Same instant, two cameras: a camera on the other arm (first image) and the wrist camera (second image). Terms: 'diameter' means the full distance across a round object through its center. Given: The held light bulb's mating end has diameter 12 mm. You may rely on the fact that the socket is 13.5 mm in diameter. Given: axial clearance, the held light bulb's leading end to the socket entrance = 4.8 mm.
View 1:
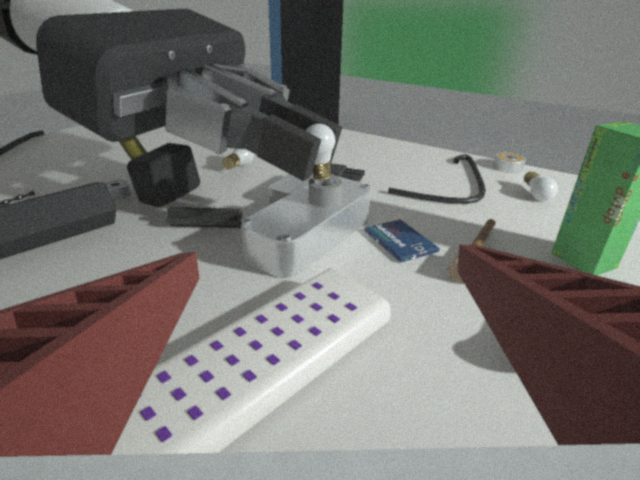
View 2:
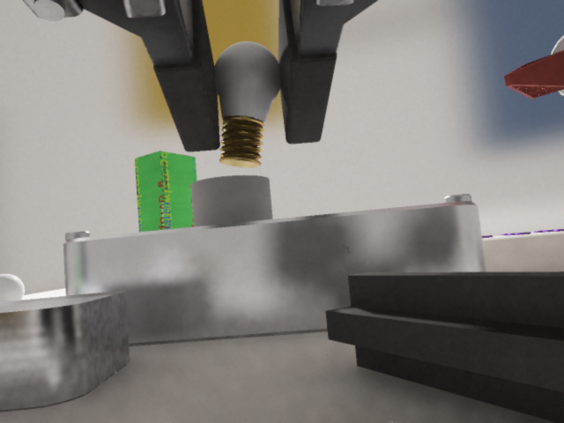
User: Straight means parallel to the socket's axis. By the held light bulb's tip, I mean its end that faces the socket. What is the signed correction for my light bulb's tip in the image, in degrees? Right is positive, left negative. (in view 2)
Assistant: 10°

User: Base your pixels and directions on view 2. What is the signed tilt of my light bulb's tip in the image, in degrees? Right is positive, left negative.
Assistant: -10°

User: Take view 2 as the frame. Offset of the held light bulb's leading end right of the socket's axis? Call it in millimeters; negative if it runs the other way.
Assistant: 3.0

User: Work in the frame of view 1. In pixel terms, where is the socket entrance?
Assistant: (325,181)

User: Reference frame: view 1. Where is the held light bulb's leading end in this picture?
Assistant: (321,176)

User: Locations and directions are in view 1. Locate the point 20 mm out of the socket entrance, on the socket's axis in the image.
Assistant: (326,151)

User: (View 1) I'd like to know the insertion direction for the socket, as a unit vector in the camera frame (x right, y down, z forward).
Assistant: [-0.02, 0.86, 0.52]

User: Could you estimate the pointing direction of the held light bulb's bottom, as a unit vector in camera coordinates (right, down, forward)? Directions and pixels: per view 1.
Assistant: [0.08, 0.77, 0.63]

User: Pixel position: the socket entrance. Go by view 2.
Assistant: (230,182)

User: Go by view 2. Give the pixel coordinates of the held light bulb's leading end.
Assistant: (239,163)

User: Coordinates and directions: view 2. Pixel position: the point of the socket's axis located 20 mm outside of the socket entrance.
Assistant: (224,112)

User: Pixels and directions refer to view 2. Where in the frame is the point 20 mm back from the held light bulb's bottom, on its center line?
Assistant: (246,93)

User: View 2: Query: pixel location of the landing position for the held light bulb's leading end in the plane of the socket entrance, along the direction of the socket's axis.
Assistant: (241,181)

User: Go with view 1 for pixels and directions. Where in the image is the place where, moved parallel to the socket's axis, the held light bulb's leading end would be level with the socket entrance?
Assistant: (321,183)

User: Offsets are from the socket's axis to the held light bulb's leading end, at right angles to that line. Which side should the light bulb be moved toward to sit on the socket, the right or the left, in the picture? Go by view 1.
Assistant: right
